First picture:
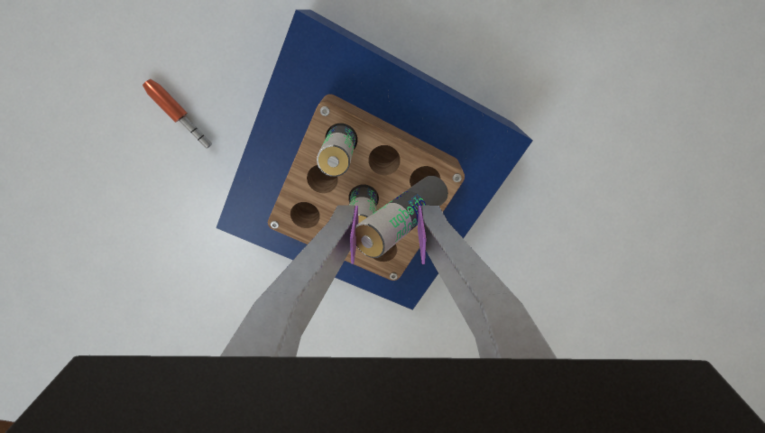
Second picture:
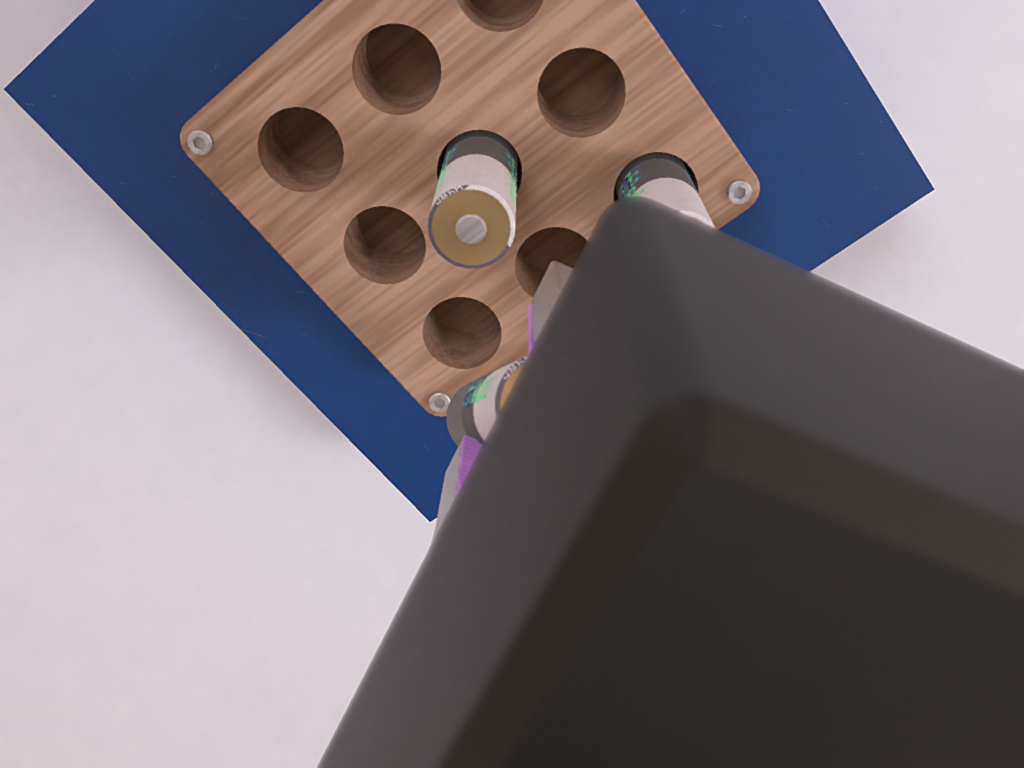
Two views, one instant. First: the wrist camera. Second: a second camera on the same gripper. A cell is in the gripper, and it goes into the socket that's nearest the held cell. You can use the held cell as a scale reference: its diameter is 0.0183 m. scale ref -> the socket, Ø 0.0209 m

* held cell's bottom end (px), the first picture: (434, 190)
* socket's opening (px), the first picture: (425, 180)
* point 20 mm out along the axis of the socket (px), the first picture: (427, 192)
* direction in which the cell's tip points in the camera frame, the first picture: [0.56, -0.41, 0.72]
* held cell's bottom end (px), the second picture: (484, 418)
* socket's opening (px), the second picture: (462, 333)
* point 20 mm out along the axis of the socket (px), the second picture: (457, 367)
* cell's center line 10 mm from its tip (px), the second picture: (492, 416)
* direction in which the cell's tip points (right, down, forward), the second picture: [-0.19, 0.07, 0.98]
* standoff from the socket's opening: 36.2 mm
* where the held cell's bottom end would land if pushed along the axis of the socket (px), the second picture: (489, 351)
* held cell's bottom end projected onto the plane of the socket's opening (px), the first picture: (428, 168)
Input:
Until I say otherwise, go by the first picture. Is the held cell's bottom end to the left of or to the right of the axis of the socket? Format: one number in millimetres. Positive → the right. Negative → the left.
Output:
+3.9
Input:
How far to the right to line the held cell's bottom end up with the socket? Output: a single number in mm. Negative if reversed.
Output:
-3.9
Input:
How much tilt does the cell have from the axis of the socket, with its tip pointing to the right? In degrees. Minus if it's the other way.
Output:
+32.6
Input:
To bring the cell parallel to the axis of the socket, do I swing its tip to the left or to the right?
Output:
left
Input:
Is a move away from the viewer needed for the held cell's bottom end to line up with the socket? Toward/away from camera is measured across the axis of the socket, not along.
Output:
yes
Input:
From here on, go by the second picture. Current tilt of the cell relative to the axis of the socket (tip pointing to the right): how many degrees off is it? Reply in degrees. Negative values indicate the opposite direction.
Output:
-8.4
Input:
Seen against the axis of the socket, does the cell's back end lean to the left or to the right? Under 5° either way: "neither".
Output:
right
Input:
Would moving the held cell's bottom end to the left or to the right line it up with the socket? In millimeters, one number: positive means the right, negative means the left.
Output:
-7.8
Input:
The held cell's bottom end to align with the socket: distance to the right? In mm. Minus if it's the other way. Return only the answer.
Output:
-7.8
